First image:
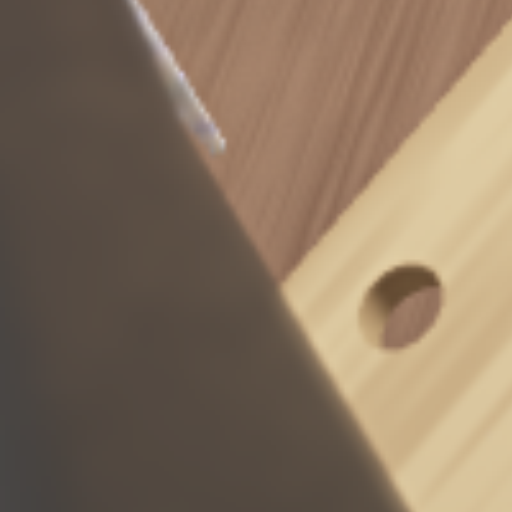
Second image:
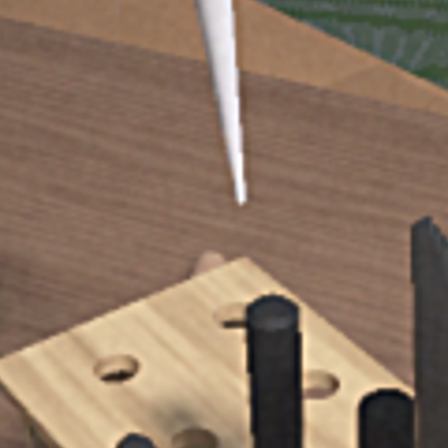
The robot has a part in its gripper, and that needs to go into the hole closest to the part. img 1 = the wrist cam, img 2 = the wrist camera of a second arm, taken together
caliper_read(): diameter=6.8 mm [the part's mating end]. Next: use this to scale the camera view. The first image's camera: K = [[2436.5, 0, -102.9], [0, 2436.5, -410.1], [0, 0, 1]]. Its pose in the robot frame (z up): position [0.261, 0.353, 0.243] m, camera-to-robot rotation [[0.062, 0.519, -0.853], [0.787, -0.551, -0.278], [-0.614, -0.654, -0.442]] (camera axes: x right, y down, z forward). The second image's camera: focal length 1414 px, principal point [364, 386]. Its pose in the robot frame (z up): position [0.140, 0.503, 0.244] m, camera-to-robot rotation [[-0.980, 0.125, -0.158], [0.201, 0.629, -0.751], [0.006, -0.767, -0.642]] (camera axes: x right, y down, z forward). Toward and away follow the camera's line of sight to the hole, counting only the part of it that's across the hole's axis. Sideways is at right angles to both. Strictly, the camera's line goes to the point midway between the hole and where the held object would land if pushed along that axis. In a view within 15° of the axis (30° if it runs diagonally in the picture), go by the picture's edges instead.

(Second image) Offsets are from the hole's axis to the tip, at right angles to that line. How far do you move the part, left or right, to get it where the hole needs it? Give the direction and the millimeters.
2 mm left
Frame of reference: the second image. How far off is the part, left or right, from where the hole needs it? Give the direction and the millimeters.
2 mm right
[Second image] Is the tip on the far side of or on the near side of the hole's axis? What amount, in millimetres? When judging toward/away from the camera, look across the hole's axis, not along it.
3 mm to the far side
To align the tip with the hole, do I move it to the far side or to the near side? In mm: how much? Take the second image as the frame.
3 mm to the near side
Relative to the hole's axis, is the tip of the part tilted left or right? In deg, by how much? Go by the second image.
3.5° right
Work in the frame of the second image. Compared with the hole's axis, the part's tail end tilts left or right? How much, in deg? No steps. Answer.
3.5° left
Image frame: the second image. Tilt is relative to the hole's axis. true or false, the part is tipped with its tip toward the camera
false
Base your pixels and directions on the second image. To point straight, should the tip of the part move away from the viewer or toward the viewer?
toward
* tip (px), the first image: [218, 148]
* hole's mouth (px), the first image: [400, 306]
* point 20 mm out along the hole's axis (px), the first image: [269, 176]
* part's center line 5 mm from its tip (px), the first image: [192, 113]
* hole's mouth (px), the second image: [235, 315]
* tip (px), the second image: [240, 200]
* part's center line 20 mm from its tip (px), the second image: [228, 108]
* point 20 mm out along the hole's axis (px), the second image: [229, 224]
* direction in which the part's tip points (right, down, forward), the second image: [0.04, 0.65, 0.75]
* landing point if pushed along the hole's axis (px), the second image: [247, 306]
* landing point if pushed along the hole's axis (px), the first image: [368, 297]
